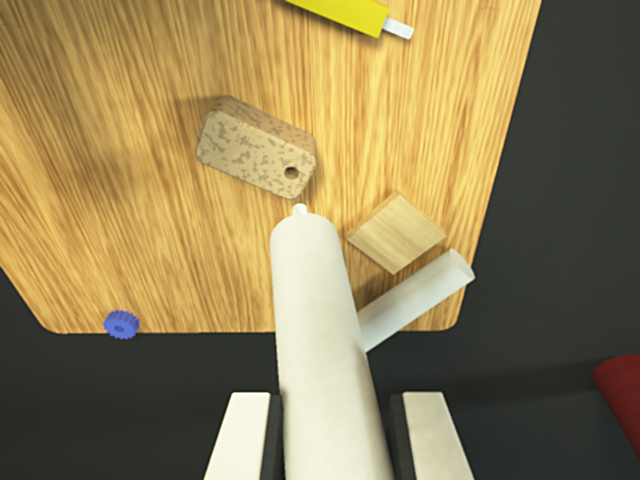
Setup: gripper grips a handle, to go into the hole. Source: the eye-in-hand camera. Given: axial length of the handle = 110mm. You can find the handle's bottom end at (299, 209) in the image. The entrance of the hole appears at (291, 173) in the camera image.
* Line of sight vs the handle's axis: 32.6°
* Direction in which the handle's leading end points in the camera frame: [-0.12, -0.60, 0.79]
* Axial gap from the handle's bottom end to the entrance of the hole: 27 mm
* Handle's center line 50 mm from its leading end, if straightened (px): (289, 300)
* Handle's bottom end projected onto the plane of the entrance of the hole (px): (302, 177)
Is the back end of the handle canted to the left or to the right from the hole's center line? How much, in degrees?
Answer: Right, 7.9°
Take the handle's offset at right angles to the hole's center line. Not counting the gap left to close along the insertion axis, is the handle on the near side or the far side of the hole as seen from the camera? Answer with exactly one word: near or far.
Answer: far
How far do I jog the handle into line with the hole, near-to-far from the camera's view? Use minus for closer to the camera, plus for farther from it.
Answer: -1 mm
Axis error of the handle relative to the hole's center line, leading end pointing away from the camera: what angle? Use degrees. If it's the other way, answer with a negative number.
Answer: 1.5
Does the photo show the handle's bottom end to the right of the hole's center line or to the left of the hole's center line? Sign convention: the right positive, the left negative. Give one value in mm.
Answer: 5
